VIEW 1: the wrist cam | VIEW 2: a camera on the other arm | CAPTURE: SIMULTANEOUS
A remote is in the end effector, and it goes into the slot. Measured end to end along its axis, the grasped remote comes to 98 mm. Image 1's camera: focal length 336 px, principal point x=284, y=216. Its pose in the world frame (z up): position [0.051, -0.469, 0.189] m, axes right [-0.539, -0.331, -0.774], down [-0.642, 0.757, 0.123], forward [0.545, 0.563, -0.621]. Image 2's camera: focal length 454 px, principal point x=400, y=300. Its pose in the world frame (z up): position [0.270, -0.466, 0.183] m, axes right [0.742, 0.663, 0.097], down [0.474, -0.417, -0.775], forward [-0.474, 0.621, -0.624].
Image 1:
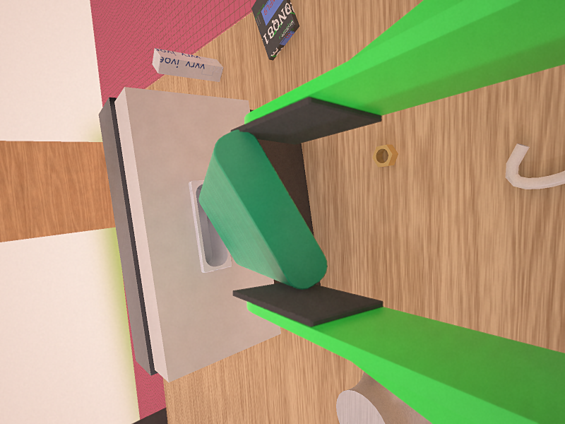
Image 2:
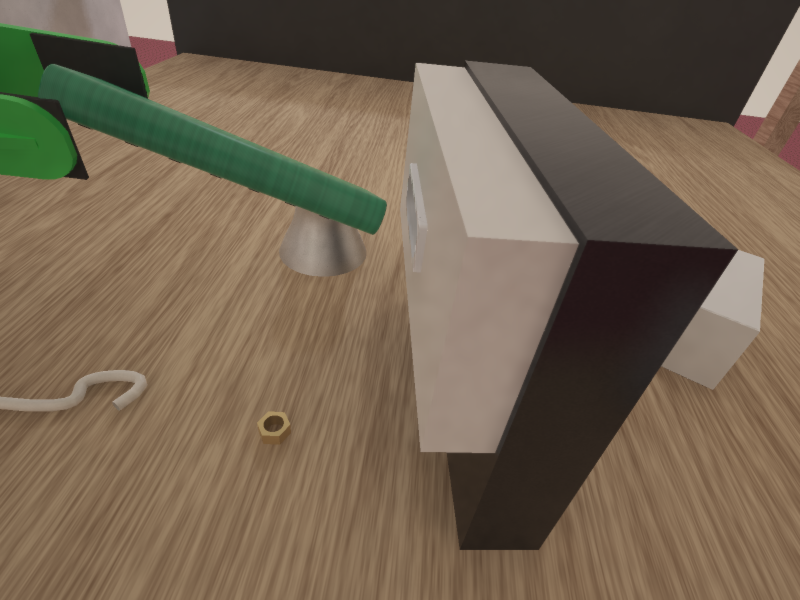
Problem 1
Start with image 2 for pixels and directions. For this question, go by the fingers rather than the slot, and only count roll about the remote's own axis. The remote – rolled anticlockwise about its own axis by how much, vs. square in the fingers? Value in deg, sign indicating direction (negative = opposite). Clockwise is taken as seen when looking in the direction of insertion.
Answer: +30
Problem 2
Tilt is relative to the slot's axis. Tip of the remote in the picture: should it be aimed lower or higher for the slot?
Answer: higher
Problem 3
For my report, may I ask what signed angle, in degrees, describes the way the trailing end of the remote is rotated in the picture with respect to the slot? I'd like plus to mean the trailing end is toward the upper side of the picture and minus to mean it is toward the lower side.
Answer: +17°
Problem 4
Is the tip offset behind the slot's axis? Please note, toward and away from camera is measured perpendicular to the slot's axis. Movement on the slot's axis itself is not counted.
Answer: yes
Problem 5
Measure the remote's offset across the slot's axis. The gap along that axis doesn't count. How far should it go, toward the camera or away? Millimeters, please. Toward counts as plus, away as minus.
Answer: +2.3 mm
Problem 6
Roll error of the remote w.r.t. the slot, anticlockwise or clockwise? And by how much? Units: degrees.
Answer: anticlockwise, 22°
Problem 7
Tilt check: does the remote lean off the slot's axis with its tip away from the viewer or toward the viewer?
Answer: away
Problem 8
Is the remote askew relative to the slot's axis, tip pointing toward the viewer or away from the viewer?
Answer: away
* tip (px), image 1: x=227, y=227
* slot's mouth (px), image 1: x=212, y=224
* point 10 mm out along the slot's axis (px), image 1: x=220, y=224
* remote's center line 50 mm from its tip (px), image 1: x=243, y=221
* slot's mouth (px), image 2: x=411, y=213
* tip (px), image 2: x=369, y=210
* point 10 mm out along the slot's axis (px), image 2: x=384, y=211
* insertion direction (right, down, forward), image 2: [0.99, 0.05, 0.09]
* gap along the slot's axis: 0.0158 m
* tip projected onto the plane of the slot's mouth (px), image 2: x=410, y=213
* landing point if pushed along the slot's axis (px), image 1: x=214, y=228
